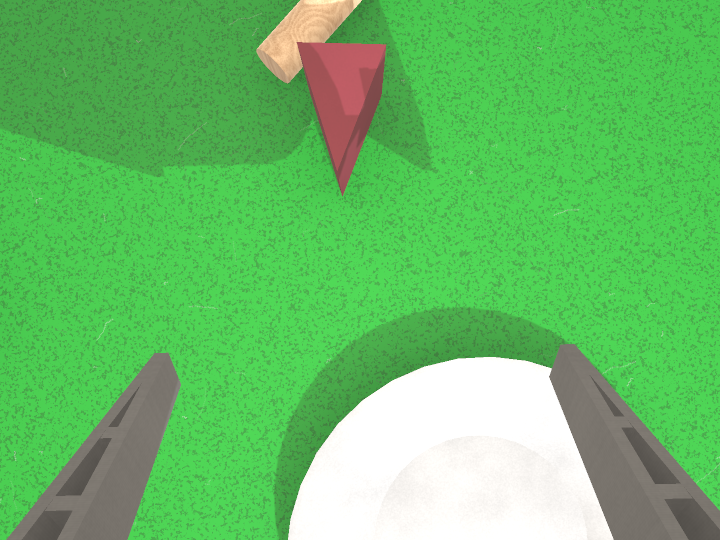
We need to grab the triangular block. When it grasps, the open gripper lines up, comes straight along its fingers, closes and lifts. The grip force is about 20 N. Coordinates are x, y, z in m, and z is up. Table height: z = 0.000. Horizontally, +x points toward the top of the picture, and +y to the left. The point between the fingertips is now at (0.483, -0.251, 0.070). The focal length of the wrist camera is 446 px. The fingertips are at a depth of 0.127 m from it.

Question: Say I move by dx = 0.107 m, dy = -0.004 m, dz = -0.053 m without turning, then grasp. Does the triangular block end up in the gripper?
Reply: Yes
